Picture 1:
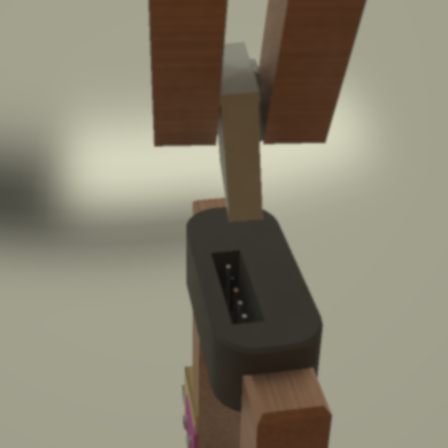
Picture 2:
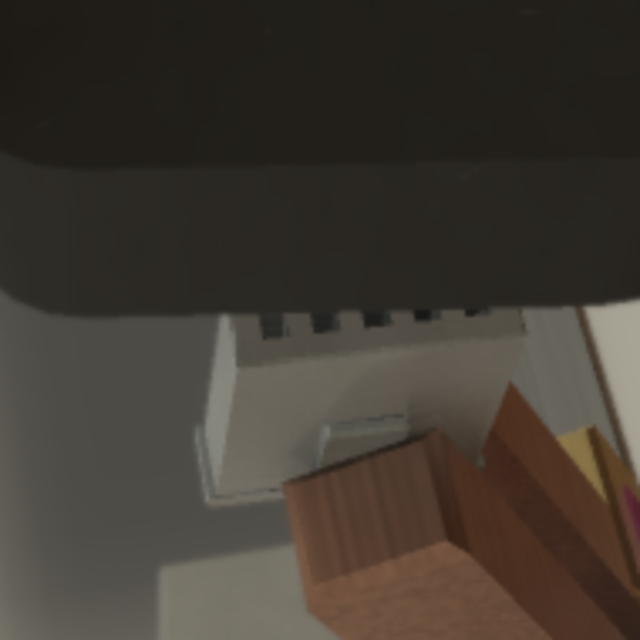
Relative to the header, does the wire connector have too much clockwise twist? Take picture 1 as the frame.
Yes.

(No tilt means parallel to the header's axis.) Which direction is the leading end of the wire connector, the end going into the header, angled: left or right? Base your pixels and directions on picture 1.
right

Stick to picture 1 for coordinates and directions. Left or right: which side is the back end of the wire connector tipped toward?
Left
